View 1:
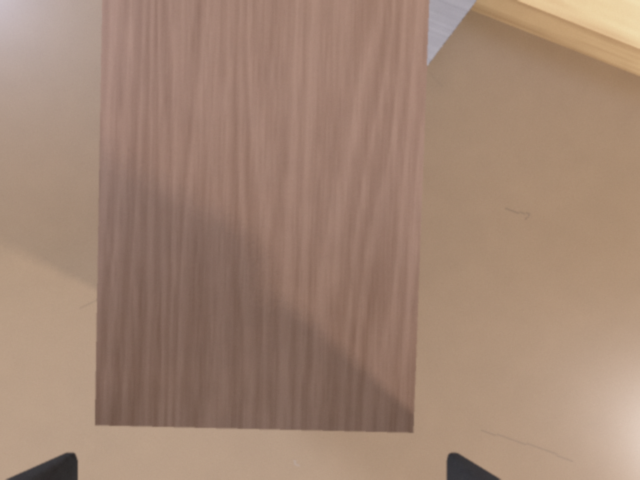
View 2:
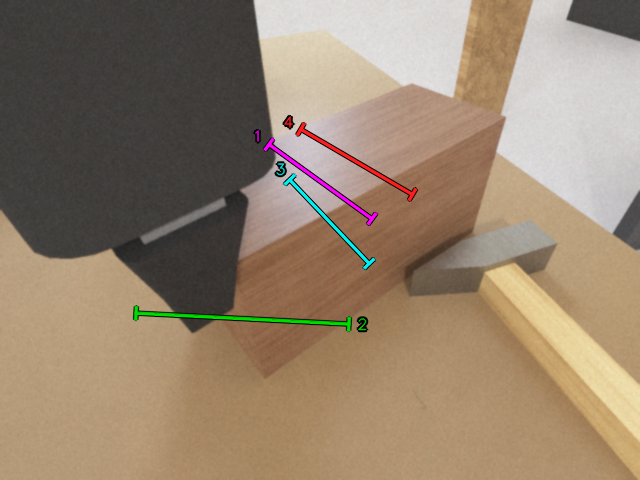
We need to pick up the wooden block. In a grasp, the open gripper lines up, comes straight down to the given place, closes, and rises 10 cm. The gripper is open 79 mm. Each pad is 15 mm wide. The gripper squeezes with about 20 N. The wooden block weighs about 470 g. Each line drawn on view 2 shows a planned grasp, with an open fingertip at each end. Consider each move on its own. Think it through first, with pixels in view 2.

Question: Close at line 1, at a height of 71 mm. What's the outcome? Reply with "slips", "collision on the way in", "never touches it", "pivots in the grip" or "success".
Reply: Open fingertips: (269, 144) and (372, 218)
Way in: clear.
The fingers overlap it by 7 mm from their tips.
Width at the pads: 63 mm
Once gripped, the pads press on it head-on.
Weight: about 470 g
Center of mass: (347, 212), 21 mm horizontally from the middle of where it's gripped
The pads can hold that.
Answer: success

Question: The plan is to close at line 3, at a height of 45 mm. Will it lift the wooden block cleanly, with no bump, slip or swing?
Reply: Open fingertips: (289, 179) and (369, 263)
Way in: clear.
The fingers overlap it by 33 mm from their tips.
Width at the pads: 66 mm
Once gripped, the pads press on it about 10° from head-on.
Weight: about 470 g
Center of mass: (347, 212), 16 mm horizontally from the middle of where it's gripped
The pads can hold that.
Answer: Yes.

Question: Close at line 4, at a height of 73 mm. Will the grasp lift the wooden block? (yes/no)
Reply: Open fingertips: (300, 129) and (412, 194)
Way in: clear.
The fingers overlap it by 5 mm from their tips.
Width at the pads: 63 mm
Once gripped, the pads press on it head-on.
Weight: about 470 g
Center of mass: (347, 212), 2 mm horizontally from the middle of where it's gripped
The pads can hold that.
Answer: yes
